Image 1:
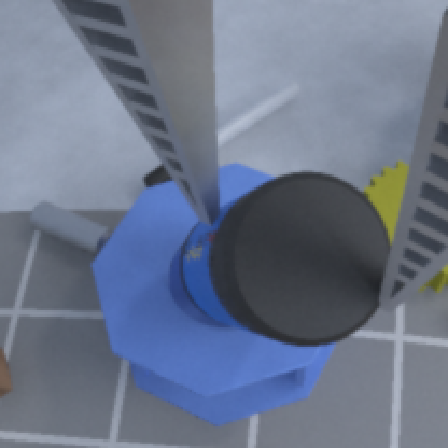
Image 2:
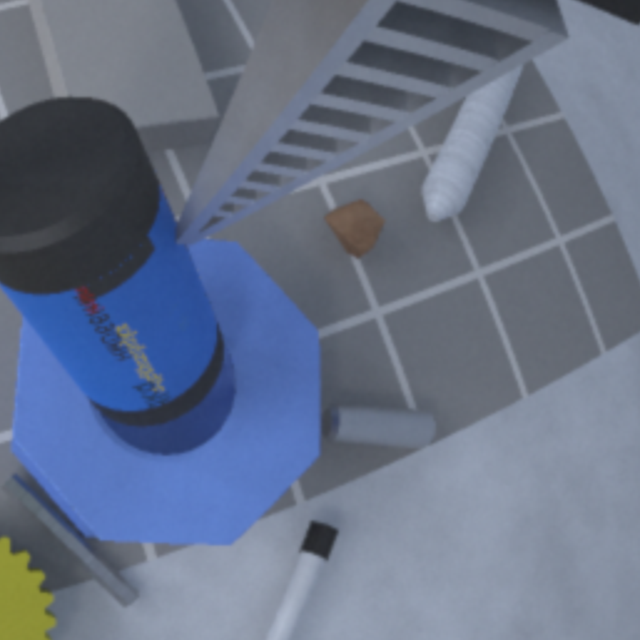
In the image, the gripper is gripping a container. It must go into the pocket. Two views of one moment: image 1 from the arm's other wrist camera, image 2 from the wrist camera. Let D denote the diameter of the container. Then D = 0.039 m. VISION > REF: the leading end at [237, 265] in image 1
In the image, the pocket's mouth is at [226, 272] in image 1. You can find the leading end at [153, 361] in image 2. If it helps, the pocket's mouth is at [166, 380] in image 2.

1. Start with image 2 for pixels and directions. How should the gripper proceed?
Swing the container's tail end 26° right and 19° down in the image, pivoting on its leading end. Move the container 6 mm right and 3 mm down in the image. Then guide it straight in.
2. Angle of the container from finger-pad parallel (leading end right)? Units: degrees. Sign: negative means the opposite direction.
28
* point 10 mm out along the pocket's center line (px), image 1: [224, 258]
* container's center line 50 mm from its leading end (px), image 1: [279, 261]
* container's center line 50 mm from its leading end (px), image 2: [86, 247]
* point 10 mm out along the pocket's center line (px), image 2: [174, 373]
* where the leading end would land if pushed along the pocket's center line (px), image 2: [144, 371]
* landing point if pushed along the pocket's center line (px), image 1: [240, 283]
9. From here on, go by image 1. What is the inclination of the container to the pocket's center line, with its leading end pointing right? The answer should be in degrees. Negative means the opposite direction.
-12
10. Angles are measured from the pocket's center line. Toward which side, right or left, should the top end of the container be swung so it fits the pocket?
left
